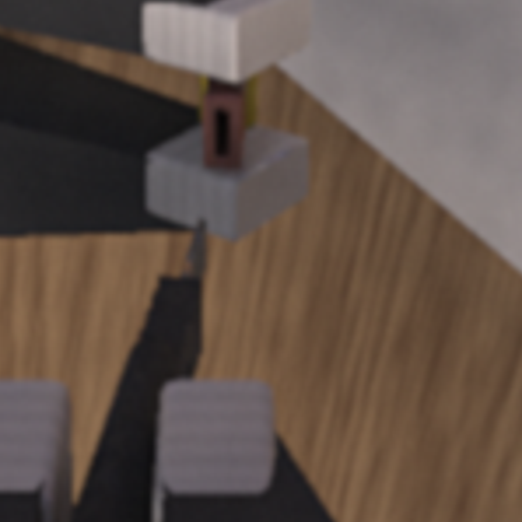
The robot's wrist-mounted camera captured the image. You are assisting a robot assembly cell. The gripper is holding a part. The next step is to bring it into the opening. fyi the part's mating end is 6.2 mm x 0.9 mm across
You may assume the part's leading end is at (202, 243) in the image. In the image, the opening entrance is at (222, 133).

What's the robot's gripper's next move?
Swing the part's back end 4° right, pivoting on its tip. Move the part 1 mm right and 1 mm closer to the camera. Then slide it straight in.
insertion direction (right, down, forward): [0.06, -0.27, 0.96]
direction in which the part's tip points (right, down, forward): [0.13, -0.27, 0.95]
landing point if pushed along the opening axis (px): (216, 140)
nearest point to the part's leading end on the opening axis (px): (208, 235)
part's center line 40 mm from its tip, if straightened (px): (169, 471)
